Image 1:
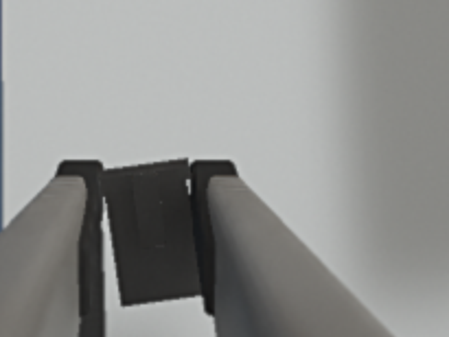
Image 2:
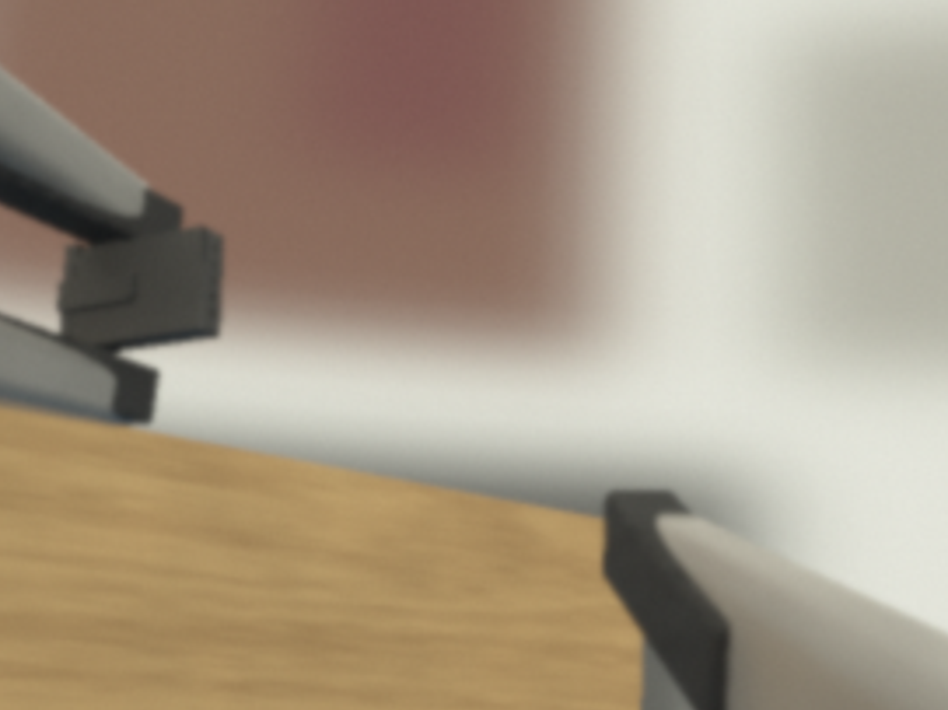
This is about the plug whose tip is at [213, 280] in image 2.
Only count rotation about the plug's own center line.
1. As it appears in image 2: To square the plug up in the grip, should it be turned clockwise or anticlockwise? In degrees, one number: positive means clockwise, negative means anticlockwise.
-1.6
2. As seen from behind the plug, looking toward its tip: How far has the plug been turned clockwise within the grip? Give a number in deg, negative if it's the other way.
-1.6
